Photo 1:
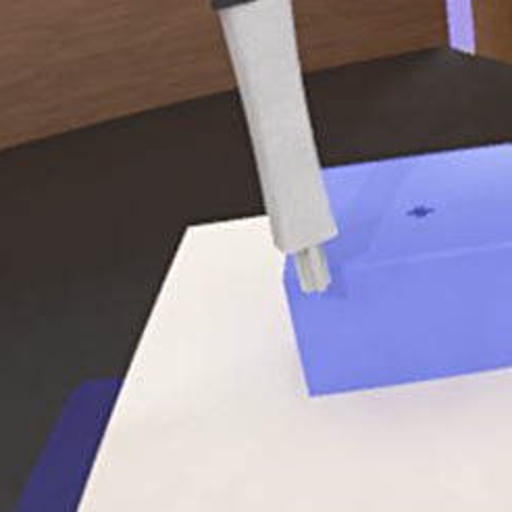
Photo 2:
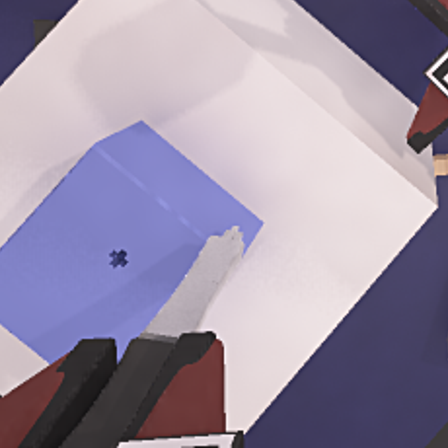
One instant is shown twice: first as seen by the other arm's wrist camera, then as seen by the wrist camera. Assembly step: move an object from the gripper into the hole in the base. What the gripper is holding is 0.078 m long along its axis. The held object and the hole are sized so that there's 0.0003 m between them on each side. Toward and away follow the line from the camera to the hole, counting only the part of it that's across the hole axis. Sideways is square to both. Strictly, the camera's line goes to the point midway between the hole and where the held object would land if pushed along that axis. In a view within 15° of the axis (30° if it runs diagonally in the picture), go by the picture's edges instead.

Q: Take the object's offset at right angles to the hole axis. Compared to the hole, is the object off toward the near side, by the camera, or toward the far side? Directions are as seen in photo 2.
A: Toward the near side, 26.8 mm.
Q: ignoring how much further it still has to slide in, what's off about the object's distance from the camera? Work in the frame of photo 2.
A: it's too close
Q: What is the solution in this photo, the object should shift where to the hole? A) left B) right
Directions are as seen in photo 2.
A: A
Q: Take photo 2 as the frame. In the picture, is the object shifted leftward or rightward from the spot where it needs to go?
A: It's shifted rightward.
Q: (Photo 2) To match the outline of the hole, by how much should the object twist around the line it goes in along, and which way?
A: Clockwise, 27°.
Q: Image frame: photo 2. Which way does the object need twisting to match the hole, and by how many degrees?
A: Clockwise, 27°
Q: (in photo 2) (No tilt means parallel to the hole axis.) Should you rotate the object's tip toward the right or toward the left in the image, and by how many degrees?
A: Toward the right, 2°
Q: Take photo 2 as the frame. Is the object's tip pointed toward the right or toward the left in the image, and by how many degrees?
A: Toward the left, 2°
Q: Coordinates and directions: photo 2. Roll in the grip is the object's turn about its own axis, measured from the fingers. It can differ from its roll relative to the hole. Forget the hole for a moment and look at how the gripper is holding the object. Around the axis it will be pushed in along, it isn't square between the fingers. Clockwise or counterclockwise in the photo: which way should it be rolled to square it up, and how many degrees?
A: counterclockwise, 15 degrees
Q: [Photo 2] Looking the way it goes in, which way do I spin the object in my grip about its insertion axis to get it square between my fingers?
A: Counterclockwise
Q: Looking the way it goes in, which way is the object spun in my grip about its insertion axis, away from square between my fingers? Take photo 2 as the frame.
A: Clockwise
